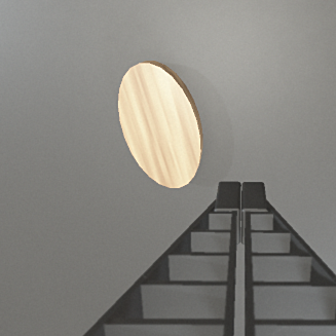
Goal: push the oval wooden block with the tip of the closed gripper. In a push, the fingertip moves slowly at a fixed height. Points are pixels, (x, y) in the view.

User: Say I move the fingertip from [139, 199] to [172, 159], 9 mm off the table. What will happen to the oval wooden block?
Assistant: It slides, and turns counterclockwise by about 25° (seen from above).
